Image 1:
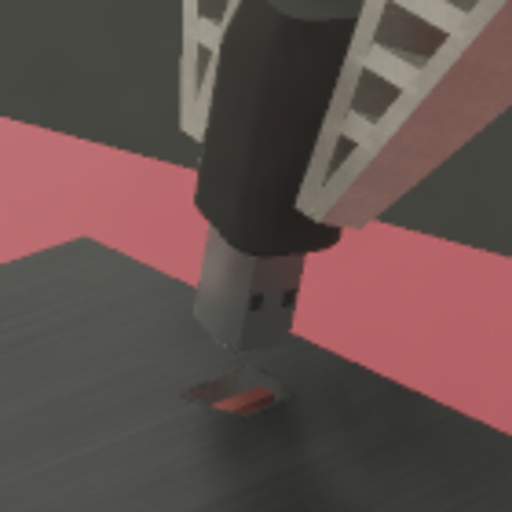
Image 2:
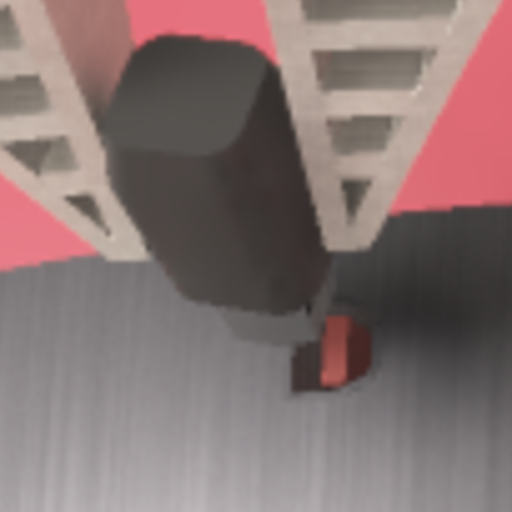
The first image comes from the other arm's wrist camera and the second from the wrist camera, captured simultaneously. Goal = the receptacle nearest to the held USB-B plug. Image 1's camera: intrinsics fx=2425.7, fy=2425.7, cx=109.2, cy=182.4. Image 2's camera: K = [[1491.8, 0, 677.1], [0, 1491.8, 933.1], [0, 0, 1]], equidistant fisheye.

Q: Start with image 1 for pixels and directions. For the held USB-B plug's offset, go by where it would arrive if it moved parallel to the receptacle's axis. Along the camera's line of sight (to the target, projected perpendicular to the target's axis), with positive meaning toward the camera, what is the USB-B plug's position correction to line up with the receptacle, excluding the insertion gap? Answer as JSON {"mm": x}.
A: {"mm": 3}
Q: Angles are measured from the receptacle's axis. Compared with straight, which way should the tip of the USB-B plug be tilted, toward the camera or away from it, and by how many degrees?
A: Toward the camera, 5°
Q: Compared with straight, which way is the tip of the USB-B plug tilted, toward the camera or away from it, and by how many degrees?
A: Away from the camera, 5°
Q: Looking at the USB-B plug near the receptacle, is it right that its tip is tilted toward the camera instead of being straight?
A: No
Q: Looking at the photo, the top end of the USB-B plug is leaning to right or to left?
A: right
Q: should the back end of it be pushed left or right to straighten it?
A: left
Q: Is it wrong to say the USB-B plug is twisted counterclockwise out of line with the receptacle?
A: Yes
